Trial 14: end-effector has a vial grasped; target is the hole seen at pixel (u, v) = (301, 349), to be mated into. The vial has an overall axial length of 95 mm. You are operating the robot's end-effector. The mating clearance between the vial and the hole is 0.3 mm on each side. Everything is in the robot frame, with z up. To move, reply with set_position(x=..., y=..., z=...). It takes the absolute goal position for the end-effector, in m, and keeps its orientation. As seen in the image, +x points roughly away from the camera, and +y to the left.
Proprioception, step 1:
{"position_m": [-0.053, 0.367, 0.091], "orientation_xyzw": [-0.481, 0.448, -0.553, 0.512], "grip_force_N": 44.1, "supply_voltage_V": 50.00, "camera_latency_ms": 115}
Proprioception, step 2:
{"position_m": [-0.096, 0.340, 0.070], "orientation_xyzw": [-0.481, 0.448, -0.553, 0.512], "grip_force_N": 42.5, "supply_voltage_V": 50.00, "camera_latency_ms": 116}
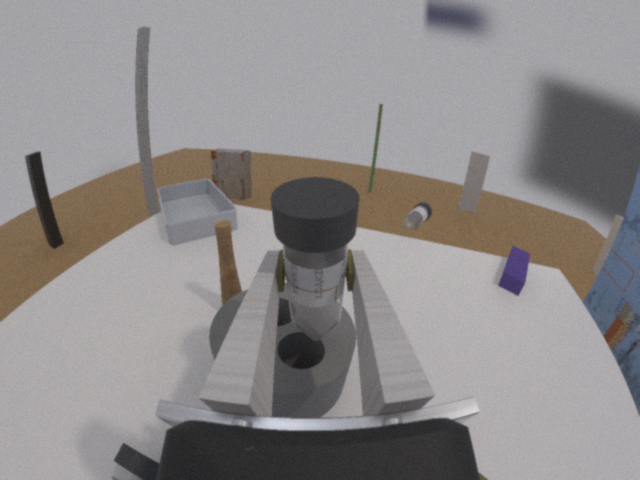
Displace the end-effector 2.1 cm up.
set_position(x=-0.096, y=0.340, z=0.091)
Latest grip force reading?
42.5 N
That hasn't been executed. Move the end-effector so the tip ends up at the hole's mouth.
set_position(x=-0.106, y=0.349, z=0.069)
